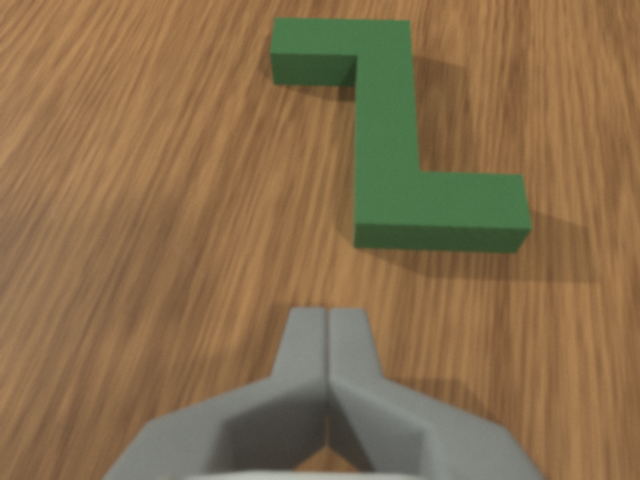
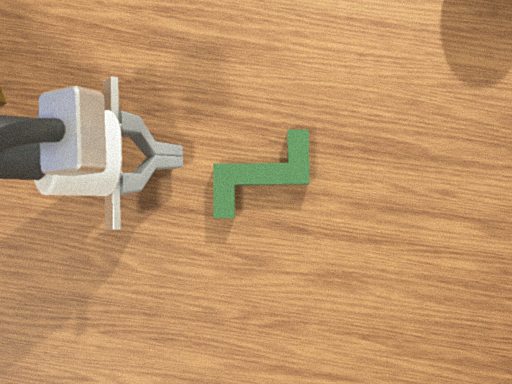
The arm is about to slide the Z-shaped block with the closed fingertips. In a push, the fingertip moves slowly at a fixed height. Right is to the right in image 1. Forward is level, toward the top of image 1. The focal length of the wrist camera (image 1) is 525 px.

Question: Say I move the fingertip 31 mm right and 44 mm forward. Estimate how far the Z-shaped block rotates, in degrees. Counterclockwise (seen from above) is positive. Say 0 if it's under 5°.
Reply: 13
